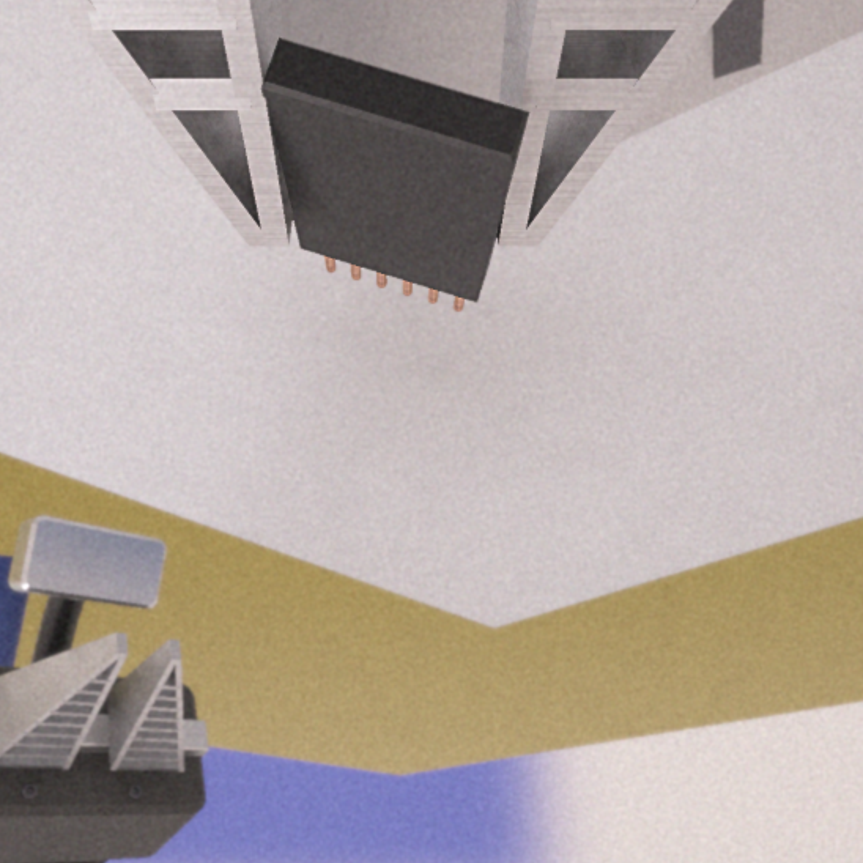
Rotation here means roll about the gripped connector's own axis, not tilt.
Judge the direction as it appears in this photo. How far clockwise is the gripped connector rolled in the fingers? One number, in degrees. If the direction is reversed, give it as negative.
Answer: 18
